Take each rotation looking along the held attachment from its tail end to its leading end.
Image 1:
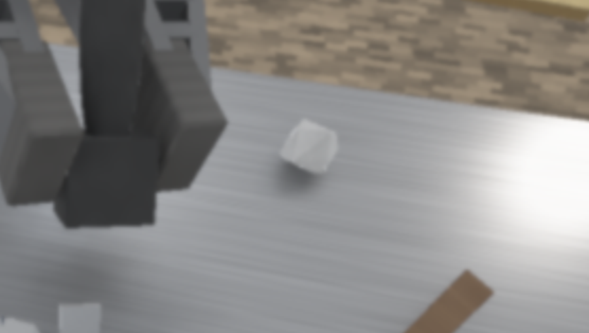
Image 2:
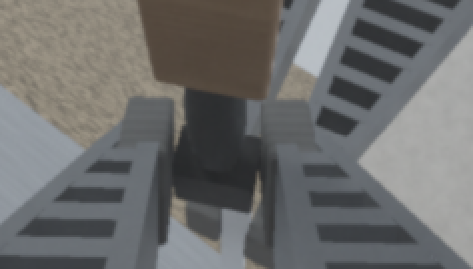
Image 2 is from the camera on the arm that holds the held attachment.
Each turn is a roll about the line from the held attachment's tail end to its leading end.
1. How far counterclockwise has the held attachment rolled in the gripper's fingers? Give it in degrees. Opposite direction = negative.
-11
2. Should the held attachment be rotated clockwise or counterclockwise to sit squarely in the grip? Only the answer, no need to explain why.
counterclockwise
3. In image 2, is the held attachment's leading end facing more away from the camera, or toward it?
away
